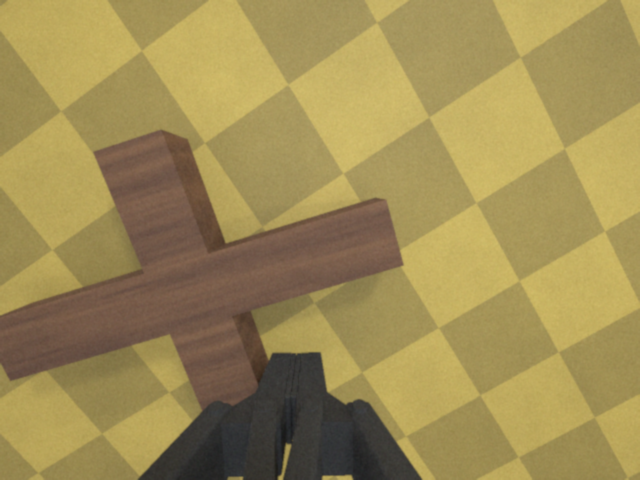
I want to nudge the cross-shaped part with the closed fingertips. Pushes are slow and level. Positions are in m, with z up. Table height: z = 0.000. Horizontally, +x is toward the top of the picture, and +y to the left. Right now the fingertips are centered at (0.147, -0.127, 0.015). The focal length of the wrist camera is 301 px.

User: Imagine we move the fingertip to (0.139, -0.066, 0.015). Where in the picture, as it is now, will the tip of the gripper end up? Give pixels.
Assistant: (155, 389)

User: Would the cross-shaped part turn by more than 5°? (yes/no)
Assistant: yes

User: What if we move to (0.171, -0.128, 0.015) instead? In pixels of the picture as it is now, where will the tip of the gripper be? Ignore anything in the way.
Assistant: (299, 319)

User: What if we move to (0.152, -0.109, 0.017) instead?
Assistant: (254, 364)
